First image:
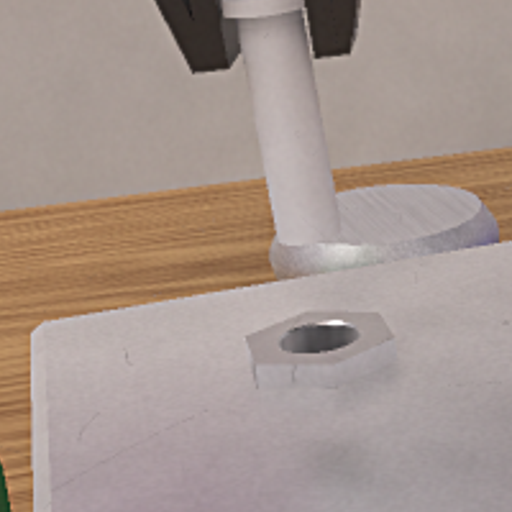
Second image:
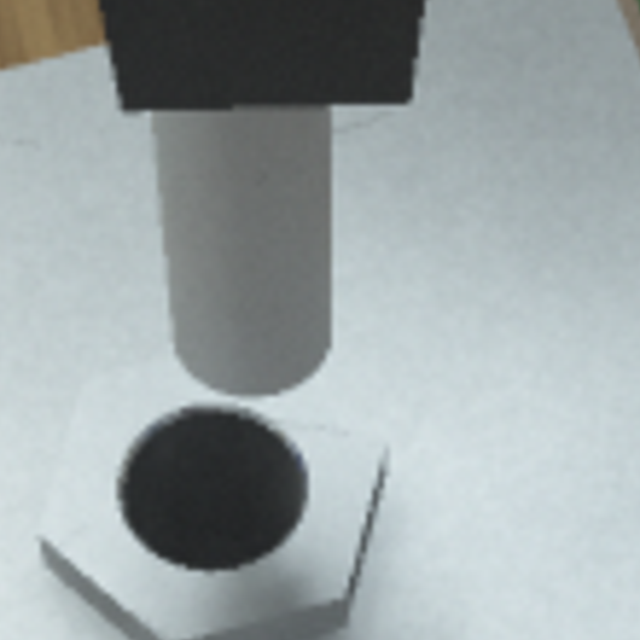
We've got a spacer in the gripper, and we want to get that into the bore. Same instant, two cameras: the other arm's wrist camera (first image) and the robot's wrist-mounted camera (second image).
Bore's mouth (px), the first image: [319, 337]
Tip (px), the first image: [309, 234]
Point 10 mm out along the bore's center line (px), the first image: [310, 261]
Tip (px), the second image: [252, 331]
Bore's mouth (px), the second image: [212, 486]
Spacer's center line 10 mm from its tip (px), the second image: [244, 173]
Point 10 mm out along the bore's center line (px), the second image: [203, 367]
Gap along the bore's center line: 13 mm
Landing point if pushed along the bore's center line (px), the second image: [259, 485]
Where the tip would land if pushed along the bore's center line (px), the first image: [321, 329]
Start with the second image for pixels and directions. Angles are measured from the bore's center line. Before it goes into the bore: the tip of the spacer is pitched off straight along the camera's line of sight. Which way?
Toward the lens
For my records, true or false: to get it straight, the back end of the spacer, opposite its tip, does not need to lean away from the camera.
True
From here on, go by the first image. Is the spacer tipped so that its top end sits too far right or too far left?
left
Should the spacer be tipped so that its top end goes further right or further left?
right
